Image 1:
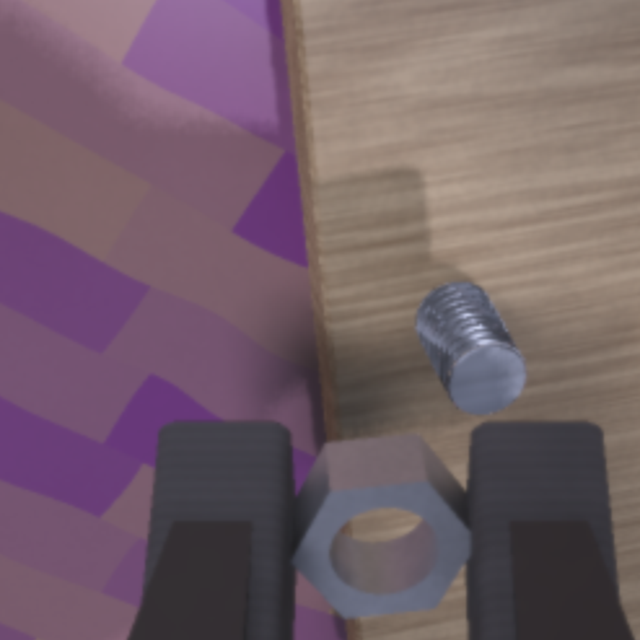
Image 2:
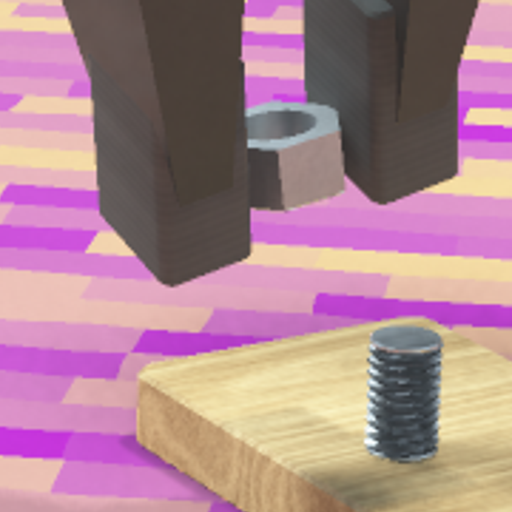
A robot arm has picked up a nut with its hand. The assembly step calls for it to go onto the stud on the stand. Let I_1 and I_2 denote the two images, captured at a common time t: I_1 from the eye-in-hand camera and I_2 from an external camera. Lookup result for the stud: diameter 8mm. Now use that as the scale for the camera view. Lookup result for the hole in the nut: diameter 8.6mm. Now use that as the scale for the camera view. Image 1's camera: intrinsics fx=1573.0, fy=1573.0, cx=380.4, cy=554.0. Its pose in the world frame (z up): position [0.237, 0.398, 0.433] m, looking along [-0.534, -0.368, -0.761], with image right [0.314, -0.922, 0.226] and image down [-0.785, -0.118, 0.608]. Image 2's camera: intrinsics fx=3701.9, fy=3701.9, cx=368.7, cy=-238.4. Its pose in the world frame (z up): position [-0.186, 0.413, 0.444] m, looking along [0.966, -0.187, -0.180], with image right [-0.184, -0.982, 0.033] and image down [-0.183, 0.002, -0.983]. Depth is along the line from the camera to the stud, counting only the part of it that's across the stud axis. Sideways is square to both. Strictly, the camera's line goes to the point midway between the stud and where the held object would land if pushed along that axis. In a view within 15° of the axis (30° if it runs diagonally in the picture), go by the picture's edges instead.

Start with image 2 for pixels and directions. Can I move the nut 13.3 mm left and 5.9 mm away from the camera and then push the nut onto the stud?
No. That move goes the wrong way. Swing the nut's rear end 7° right and 4° away from the camera, pivoting on its leading end. Shift the nut 13.3 mm right and 5.9 mm away from the camera. Then push it straight on.
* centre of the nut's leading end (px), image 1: (377, 500)
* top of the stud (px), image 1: (487, 381)
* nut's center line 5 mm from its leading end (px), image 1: (382, 538)
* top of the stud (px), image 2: (405, 336)
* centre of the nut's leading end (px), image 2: (281, 187)
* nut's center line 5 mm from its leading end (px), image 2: (276, 141)
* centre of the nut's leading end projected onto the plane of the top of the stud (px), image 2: (277, 351)
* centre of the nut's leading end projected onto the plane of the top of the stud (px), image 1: (334, 387)
